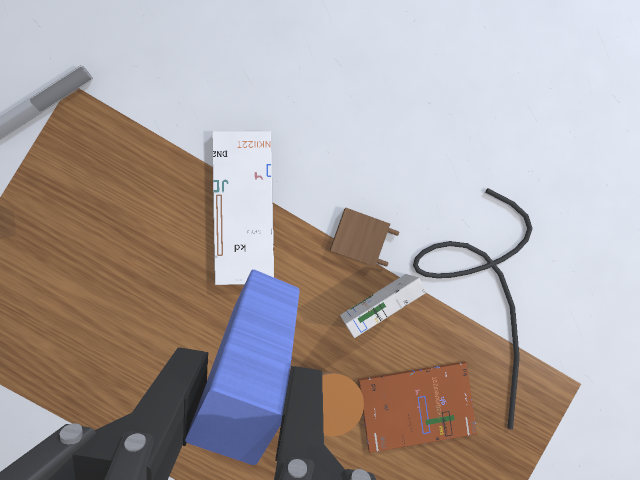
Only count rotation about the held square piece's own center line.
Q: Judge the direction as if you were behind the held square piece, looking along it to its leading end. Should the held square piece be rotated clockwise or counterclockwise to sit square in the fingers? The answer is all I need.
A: Counterclockwise
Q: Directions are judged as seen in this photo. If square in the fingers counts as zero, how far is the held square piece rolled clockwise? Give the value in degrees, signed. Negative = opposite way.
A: 16.9
